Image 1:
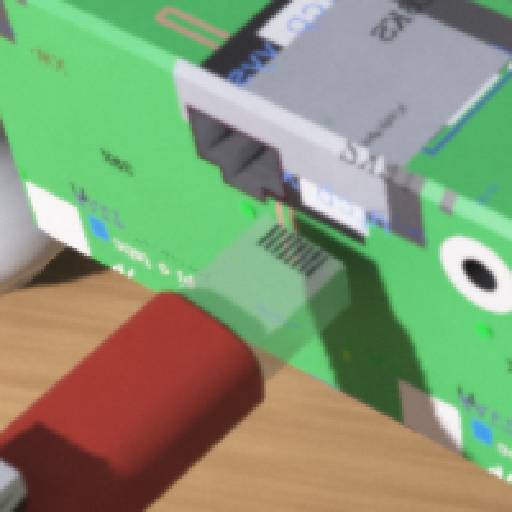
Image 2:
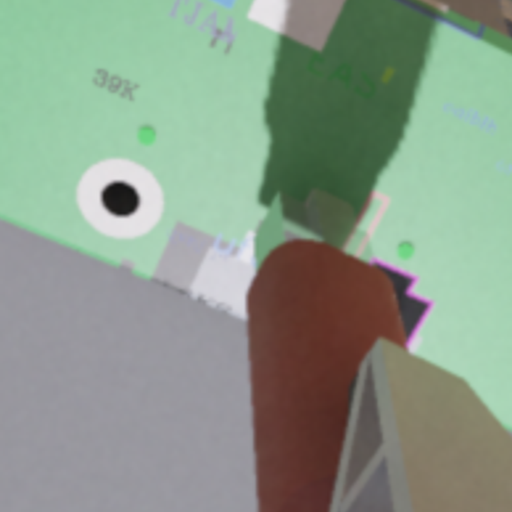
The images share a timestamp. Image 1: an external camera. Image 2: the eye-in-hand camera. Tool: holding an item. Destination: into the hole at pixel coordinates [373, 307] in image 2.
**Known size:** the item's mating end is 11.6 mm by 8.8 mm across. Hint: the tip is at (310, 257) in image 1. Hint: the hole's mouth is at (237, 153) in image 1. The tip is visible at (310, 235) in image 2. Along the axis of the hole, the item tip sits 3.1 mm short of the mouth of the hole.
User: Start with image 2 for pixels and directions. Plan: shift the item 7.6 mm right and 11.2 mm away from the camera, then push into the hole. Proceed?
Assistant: No. Tilt the item's back end 5° left, pivoting on its tip. Twist it 3° counterclockwise, as seen from its back end. Then make that move, and push it straight in.
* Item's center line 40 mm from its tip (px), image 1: (45, 497)
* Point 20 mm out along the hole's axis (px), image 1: (116, 266)
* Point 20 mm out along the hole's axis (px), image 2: (375, 398)
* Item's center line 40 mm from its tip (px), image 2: (340, 431)
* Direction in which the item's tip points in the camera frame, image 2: [-0.09, -0.56, 0.82]
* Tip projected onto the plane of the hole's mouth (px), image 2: (311, 222)
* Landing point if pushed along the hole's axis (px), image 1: (327, 239)

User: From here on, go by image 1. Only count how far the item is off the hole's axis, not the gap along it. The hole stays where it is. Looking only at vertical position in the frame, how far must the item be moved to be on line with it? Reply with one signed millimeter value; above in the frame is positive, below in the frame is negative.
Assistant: +13.4 mm

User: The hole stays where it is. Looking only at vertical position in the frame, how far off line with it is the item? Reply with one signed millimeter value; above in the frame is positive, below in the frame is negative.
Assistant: -13.4 mm
